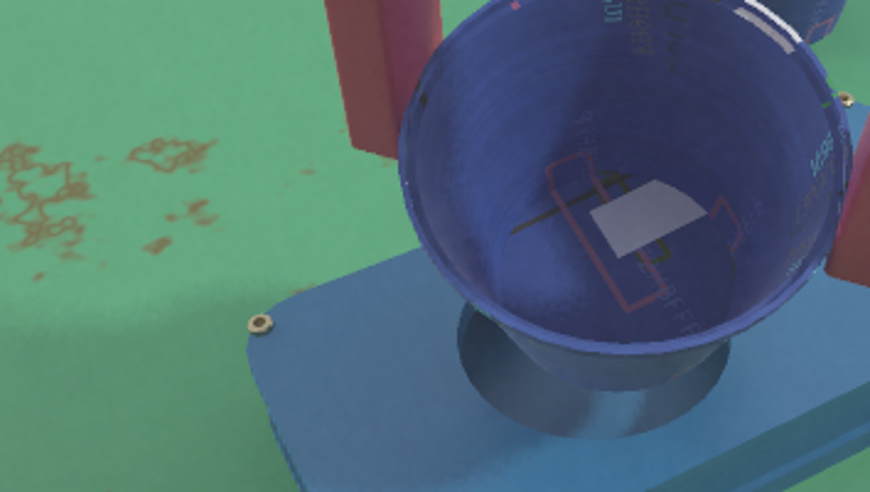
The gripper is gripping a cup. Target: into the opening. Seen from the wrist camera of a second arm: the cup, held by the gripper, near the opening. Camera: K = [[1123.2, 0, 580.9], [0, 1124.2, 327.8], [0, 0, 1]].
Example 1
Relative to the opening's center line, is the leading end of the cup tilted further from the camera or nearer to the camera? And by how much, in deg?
further, 19°
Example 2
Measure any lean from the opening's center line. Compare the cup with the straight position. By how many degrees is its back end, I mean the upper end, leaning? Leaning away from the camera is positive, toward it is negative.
-19°
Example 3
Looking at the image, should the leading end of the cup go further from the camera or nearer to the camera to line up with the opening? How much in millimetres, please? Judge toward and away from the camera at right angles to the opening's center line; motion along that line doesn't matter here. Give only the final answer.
nearer, 2.1 mm
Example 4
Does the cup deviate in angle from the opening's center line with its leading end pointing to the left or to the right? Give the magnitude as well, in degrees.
left, 1°
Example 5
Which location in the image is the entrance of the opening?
x=594, y=329
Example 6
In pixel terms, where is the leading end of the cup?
x=616, y=277
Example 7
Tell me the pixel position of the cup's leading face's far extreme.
x=617, y=172
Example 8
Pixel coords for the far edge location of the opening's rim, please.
x=595, y=235
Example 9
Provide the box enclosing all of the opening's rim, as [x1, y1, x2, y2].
[457, 235, 731, 438]
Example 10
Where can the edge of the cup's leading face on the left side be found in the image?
x=495, y=276
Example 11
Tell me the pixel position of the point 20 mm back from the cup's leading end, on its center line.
x=619, y=229
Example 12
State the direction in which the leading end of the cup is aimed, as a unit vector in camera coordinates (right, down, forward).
[0.00, 0.39, 0.92]
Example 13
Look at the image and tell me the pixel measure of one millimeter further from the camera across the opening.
3.6
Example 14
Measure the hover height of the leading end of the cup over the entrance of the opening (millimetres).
13.0 mm
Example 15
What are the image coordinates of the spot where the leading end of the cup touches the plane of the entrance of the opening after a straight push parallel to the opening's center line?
x=615, y=321
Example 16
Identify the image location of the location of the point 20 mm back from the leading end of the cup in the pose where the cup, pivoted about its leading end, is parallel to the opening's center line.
x=617, y=200
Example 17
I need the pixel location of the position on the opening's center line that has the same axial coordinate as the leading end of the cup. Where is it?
x=593, y=284
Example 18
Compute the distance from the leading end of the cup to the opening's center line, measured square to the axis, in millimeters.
5.0 mm
